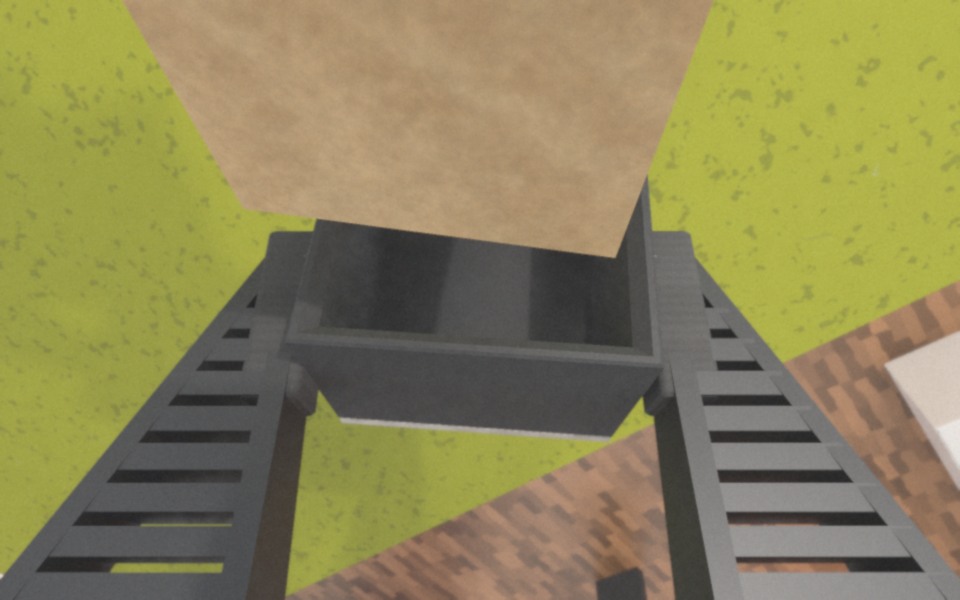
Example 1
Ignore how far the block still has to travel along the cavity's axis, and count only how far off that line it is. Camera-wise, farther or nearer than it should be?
Nearer
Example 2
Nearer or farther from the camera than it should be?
nearer
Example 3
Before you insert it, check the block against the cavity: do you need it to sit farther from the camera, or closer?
Farther
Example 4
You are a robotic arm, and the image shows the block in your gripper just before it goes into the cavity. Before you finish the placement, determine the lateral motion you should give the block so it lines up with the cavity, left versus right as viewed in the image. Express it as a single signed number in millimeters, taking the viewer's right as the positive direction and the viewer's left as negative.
+3.2 mm
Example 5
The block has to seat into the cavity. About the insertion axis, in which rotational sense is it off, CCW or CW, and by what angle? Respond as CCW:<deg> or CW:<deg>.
CW:5
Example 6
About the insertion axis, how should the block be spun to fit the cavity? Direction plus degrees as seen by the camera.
CCW 5°
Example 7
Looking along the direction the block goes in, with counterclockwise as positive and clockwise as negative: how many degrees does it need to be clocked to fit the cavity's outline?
5°
